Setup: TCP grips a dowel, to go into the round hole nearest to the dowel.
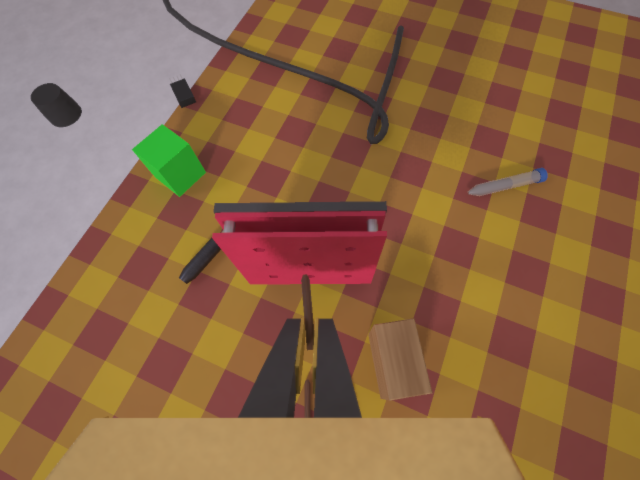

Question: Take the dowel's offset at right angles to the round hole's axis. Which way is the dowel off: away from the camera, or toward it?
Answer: away
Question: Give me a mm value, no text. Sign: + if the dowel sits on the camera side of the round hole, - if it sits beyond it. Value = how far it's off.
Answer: -4
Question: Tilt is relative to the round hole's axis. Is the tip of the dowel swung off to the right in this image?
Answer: No.
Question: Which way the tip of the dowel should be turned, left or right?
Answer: It should be turned to the right.
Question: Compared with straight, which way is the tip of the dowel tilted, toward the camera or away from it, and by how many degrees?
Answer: Toward the camera, 7°
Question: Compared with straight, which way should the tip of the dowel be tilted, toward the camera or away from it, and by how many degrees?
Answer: Away from the camera, 7°
